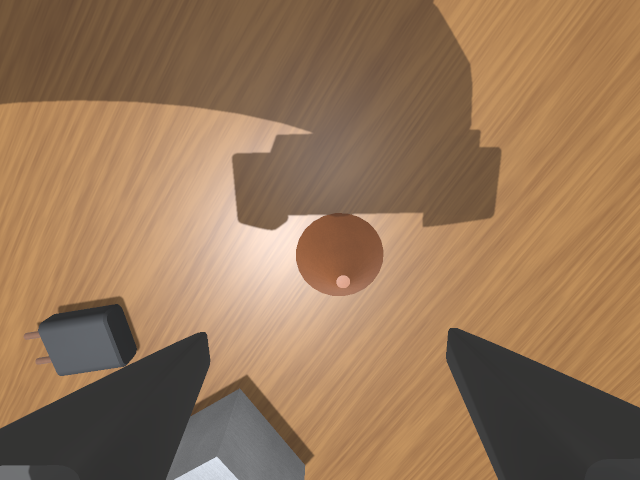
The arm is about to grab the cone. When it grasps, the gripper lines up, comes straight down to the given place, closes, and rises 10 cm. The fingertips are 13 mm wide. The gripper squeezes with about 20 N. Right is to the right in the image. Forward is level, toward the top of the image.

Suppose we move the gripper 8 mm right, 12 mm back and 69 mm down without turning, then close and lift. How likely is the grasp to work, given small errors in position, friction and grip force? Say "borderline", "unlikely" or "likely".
unlikely
